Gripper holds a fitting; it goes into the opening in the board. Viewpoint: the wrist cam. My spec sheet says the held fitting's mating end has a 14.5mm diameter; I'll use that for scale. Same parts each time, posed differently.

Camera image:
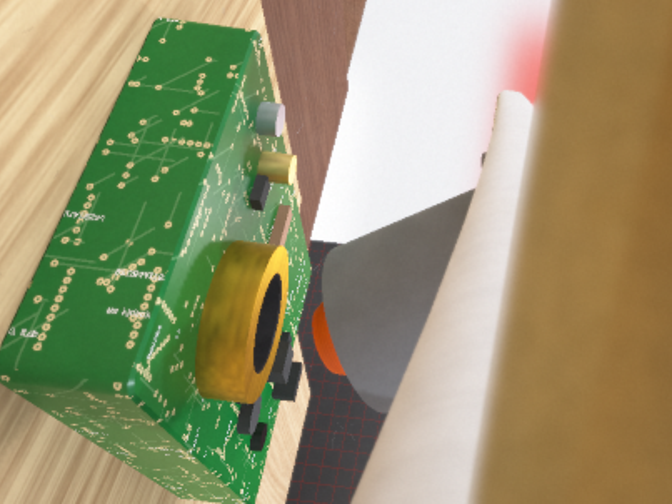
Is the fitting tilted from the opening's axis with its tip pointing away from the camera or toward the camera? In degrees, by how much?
19° away
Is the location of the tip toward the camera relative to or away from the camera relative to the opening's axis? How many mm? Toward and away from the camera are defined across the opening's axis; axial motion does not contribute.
2 mm toward
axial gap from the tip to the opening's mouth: 11 mm

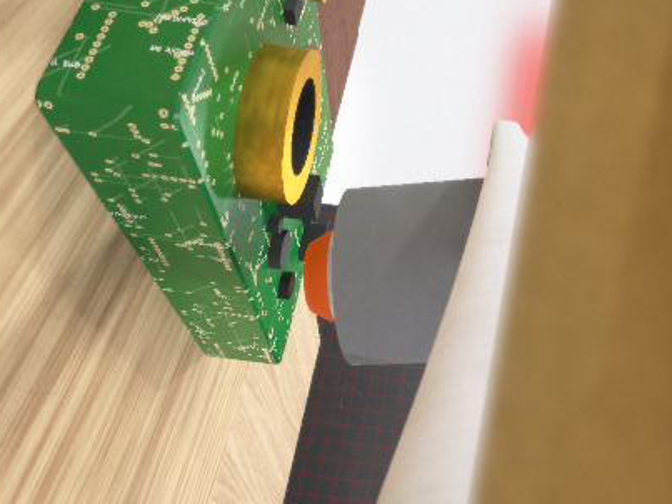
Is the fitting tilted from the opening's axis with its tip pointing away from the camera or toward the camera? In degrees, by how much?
5° away
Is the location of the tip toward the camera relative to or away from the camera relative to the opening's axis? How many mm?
0 mm
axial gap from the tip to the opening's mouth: 5 mm

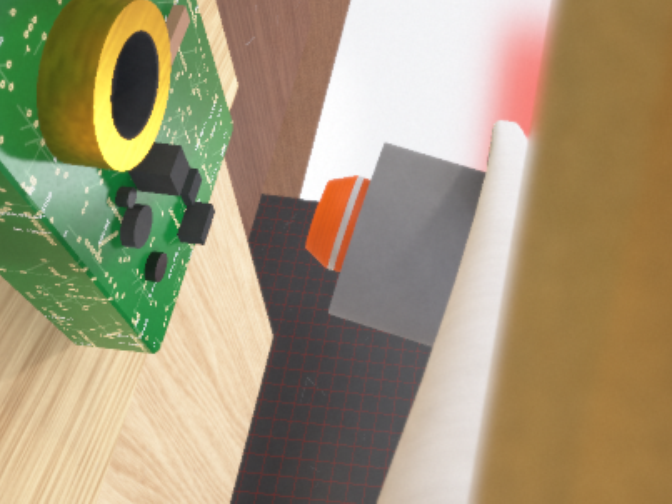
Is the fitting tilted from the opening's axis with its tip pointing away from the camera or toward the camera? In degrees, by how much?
4° toward
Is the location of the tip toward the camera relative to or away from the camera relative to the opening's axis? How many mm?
5 mm away
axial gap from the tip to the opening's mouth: 28 mm

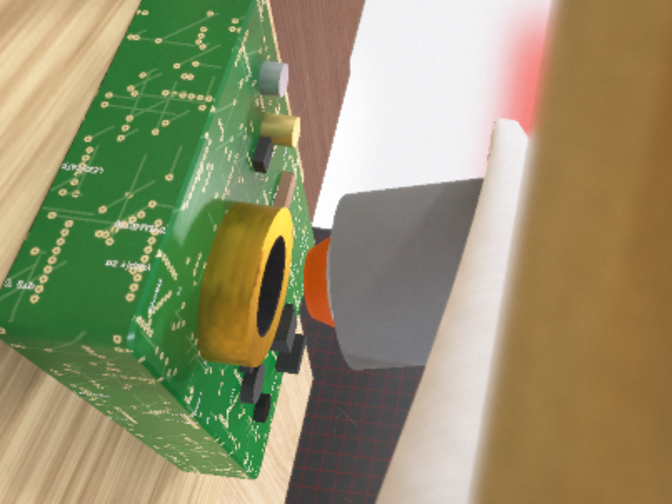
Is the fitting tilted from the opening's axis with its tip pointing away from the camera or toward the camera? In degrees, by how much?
8° away
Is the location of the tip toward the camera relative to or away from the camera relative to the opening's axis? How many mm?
3 mm toward
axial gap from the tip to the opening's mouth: 7 mm

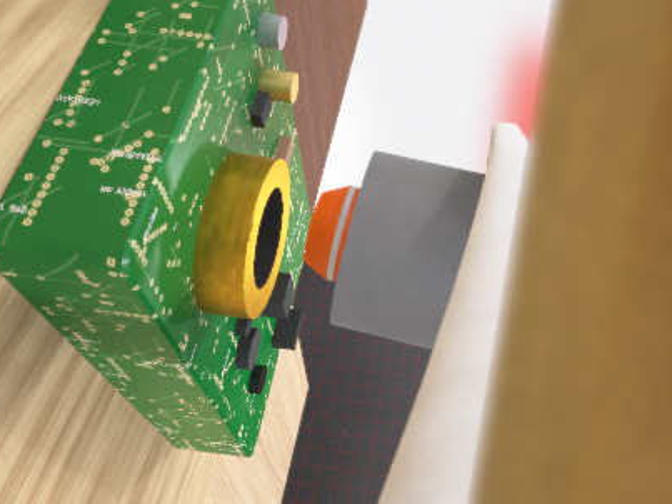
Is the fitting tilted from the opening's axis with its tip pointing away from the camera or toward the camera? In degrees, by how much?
3° toward
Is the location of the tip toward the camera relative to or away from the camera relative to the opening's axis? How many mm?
4 mm toward
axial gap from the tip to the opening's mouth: 7 mm

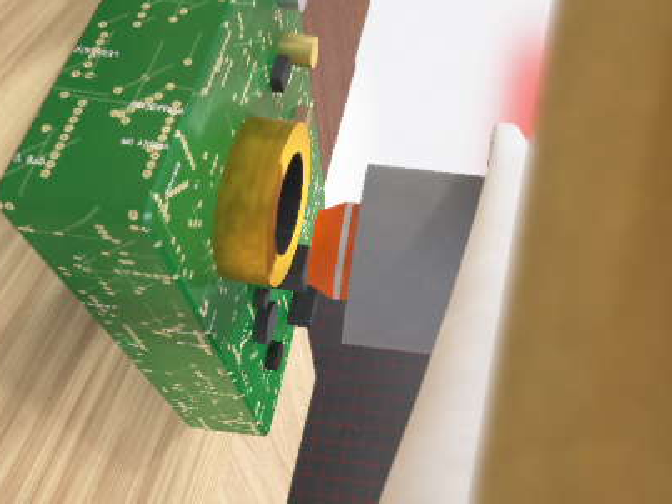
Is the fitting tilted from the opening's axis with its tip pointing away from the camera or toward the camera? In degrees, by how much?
5° toward
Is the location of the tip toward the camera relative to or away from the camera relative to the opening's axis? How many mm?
0 mm
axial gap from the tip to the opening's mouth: 5 mm

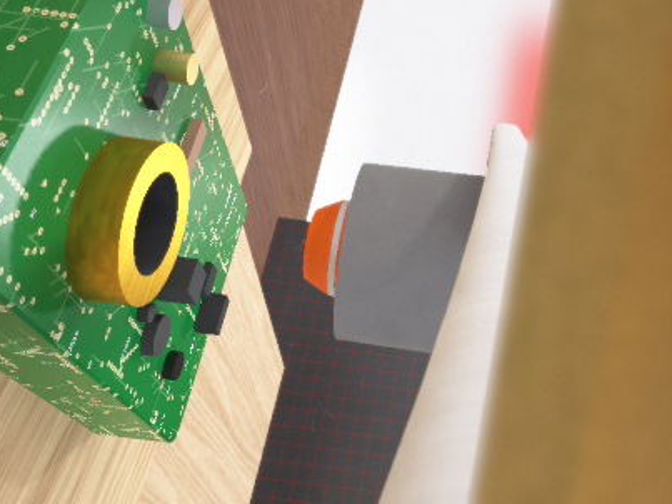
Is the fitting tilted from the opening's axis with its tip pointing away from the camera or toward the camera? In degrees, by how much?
0°
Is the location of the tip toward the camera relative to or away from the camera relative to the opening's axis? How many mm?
0 mm
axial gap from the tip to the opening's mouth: 24 mm

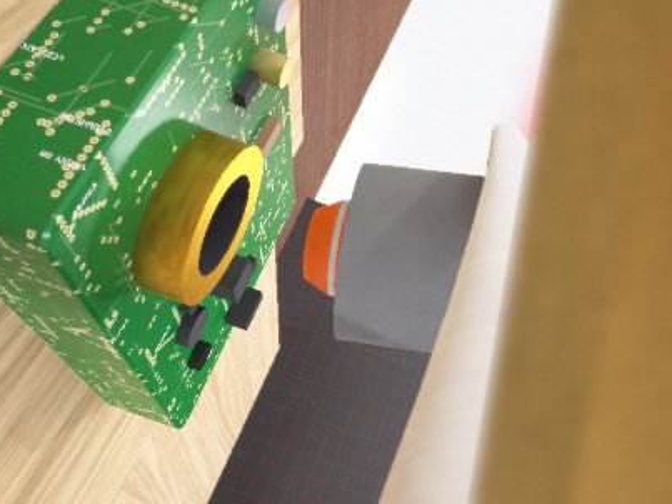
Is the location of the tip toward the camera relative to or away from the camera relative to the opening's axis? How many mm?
3 mm away
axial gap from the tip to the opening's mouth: 13 mm
